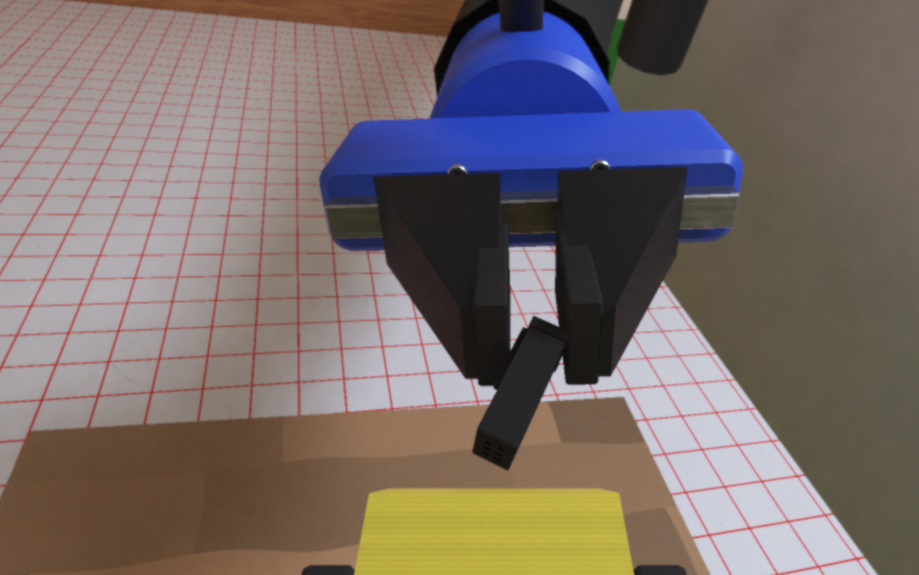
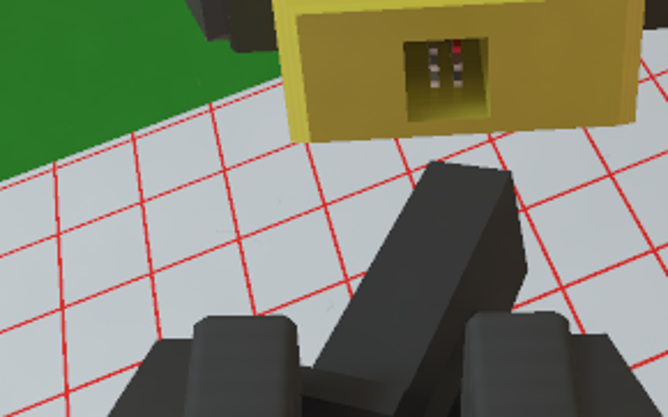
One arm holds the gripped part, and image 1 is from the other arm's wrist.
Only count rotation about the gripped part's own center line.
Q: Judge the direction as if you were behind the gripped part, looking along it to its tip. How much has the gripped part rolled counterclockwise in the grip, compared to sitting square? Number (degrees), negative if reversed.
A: 10

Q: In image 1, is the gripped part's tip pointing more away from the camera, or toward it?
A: Toward

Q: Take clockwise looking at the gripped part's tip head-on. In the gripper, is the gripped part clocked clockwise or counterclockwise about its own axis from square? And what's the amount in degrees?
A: Clockwise, 10°
